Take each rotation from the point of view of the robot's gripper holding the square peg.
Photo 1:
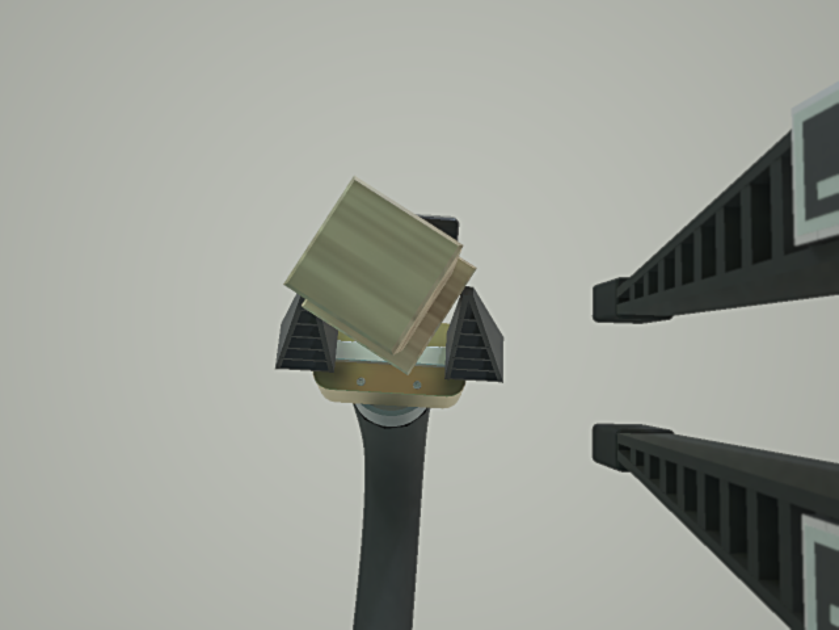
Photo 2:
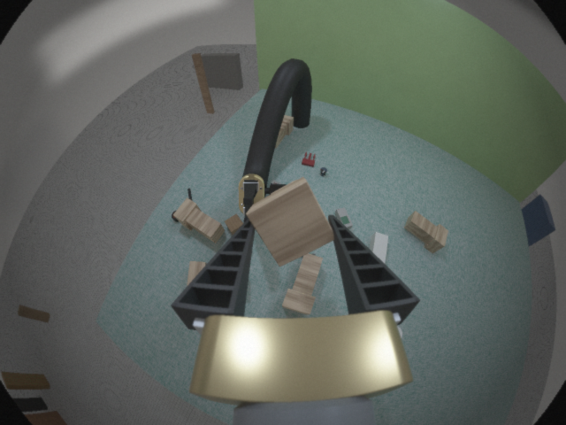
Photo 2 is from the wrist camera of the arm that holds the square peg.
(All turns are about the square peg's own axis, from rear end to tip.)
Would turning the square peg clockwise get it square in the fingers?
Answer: Yes
